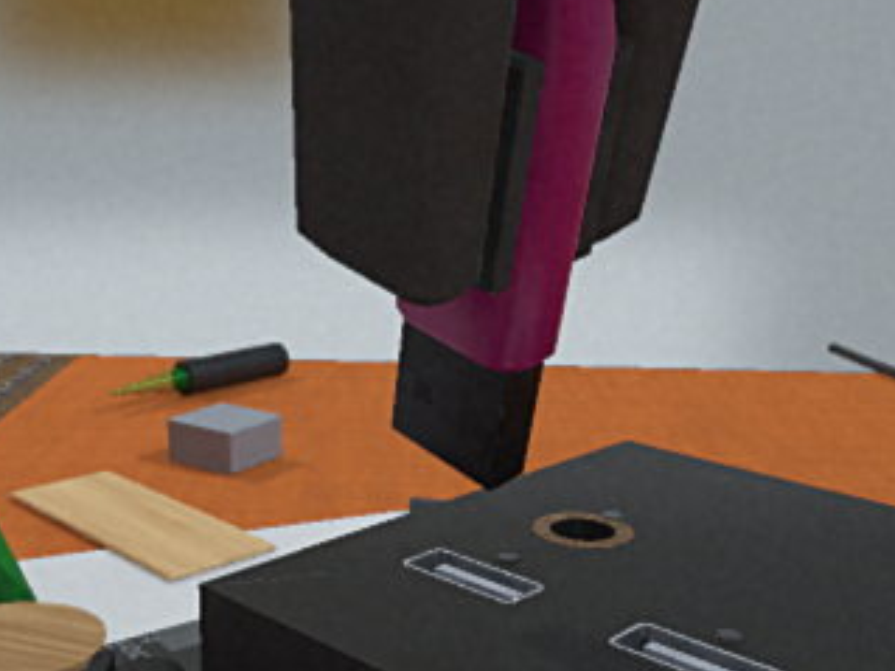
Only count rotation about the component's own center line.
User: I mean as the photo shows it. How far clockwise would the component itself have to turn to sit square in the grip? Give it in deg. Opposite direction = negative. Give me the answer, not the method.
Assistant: +1
